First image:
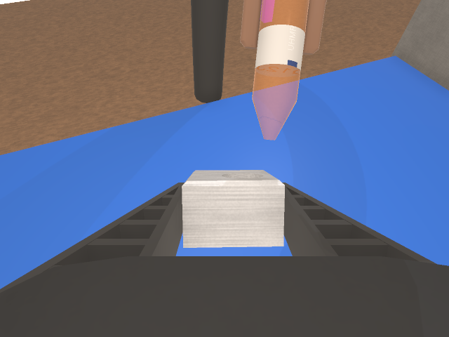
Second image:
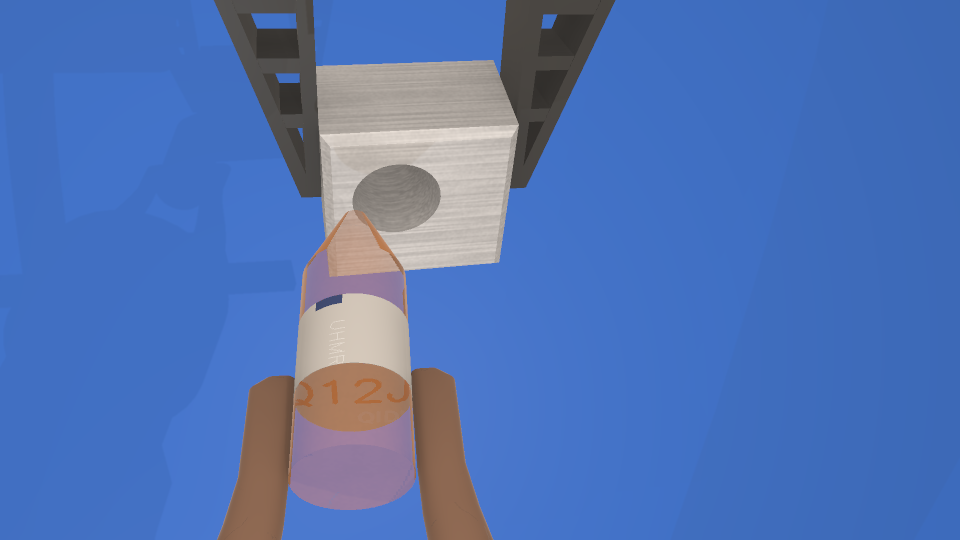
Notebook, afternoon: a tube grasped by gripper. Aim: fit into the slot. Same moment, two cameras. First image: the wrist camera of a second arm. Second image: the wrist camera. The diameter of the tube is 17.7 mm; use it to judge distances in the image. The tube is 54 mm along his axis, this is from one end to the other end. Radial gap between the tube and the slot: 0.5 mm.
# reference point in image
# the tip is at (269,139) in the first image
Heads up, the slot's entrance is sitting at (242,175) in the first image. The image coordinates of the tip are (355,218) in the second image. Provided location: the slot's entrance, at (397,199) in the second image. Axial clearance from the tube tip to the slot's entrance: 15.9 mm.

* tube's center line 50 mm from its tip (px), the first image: (284,10)
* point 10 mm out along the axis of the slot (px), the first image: (242,153)
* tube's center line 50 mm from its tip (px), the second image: (353,452)
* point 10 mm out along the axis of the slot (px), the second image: (403,231)
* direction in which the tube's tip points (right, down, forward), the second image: [-0.10, -0.71, 0.69]
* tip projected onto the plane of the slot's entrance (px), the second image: (347,165)
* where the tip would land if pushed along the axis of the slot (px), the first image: (268,178)
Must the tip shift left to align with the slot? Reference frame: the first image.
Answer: yes
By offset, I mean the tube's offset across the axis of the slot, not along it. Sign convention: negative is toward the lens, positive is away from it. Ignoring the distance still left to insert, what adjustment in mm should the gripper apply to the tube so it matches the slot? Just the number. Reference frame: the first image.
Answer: 8.2
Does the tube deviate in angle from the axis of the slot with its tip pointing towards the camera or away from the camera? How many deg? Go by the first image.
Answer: towards, 1°
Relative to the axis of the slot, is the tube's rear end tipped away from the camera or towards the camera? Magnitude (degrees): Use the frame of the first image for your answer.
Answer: away, 1°
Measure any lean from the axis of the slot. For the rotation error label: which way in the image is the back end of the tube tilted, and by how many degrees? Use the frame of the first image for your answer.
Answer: Right, 6°
